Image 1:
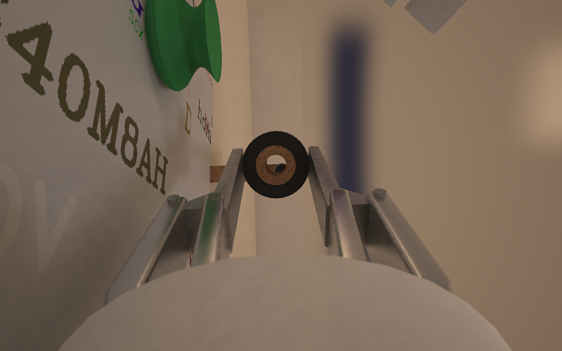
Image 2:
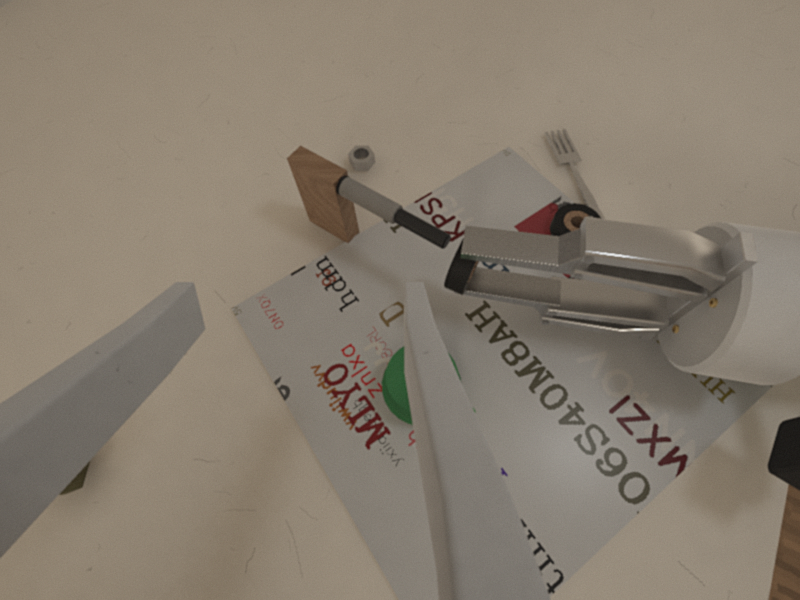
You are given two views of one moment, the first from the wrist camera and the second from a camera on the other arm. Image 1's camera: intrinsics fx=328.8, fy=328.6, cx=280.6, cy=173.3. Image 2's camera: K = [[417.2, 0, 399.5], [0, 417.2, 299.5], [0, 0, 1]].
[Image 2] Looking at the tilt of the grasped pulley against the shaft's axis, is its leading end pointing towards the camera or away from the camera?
Towards
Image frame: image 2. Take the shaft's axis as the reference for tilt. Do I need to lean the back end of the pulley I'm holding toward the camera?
Yes.
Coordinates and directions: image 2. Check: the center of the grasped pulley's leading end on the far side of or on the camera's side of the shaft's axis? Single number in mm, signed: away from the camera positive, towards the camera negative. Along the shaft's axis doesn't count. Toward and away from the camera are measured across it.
0.2
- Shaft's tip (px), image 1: (283, 172)
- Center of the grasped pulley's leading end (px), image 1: (276, 162)
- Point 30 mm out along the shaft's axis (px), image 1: (284, 172)
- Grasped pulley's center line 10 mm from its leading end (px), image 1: (275, 165)
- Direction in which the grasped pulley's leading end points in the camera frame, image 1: [0.03, -0.16, 0.99]
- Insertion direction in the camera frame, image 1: [-0.01, 0.00, 1.00]
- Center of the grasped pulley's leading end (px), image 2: (455, 259)
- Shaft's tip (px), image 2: (447, 242)
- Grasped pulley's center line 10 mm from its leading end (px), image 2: (471, 266)
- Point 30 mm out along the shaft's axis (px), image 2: (491, 266)
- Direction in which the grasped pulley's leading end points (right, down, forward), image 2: [-0.90, -0.41, 0.18]
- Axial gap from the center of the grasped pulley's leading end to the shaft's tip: 9.6 mm
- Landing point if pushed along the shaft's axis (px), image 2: (441, 252)
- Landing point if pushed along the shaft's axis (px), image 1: (276, 163)
